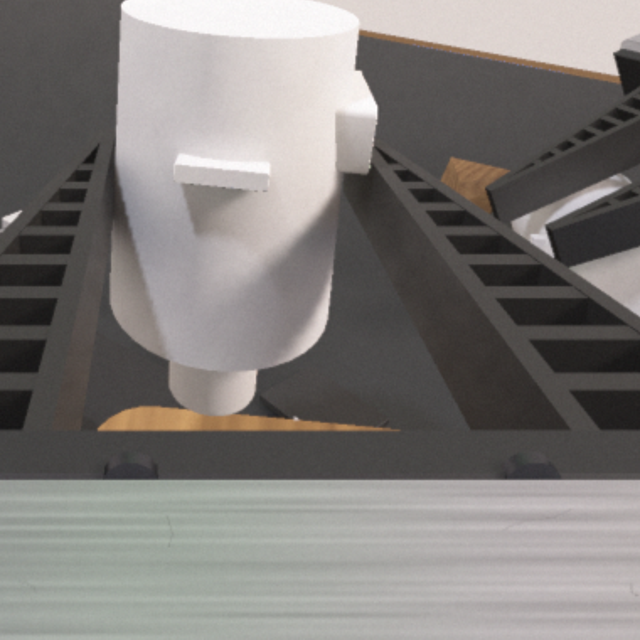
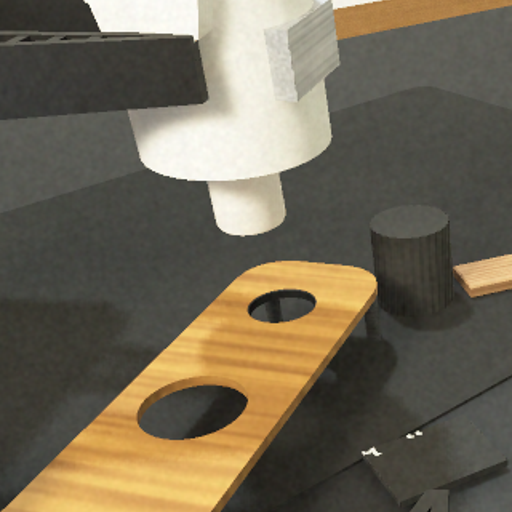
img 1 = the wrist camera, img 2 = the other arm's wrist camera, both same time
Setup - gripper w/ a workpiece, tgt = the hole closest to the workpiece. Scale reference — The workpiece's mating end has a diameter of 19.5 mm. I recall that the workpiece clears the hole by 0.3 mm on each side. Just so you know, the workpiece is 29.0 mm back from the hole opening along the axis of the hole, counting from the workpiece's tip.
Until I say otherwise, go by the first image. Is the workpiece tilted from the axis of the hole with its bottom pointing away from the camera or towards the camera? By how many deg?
0°
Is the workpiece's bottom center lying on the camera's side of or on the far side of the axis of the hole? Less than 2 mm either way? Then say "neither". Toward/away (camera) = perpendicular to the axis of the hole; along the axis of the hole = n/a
Camera's side
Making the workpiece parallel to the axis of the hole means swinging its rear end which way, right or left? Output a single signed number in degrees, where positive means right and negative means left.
-3
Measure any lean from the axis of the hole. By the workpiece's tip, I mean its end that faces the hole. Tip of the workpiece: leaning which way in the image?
Left
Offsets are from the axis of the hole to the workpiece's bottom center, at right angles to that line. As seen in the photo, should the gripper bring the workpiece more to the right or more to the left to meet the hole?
It should bring it more to the left.
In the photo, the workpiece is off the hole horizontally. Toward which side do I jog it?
The left side
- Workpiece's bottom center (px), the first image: [211, 386]
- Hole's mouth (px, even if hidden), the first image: [198, 483]
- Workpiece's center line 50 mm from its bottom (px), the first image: [226, 178]
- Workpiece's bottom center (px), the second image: [251, 219]
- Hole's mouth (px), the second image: [282, 305]
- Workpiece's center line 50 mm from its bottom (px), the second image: [215, 41]
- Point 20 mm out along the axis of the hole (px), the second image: [271, 245]
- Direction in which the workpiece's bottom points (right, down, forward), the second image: [0.05, 0.80, 0.59]
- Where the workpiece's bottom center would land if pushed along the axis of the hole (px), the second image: [267, 309]
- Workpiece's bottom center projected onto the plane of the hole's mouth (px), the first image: [209, 496]
